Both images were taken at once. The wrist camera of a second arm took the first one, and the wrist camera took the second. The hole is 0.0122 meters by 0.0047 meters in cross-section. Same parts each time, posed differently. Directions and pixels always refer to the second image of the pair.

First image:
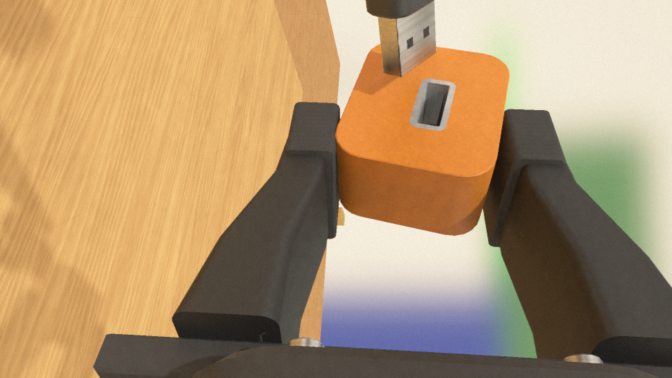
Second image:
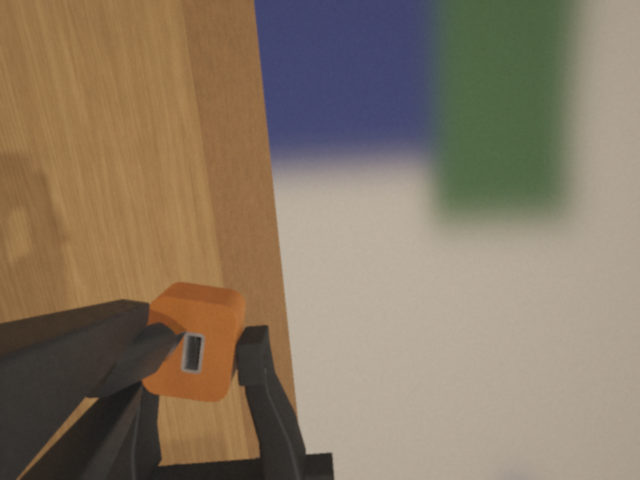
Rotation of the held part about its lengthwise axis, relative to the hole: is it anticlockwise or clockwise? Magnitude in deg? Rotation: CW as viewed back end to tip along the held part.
24 degrees clockwise
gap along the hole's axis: 5 mm

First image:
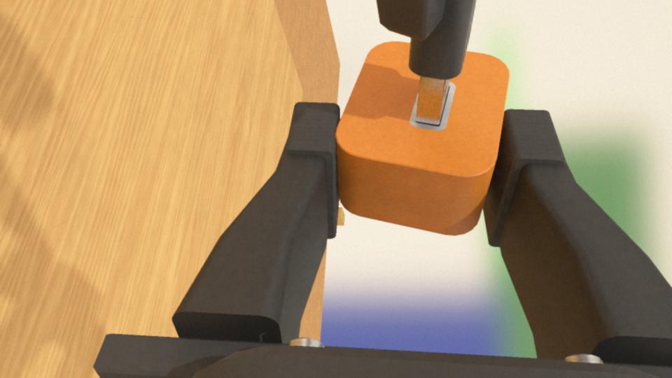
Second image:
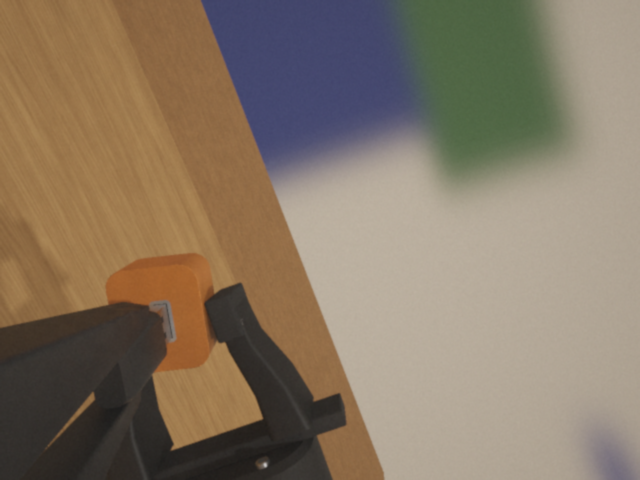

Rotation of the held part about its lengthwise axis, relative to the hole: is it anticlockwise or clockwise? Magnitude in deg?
0 degrees
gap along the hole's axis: 0 mm
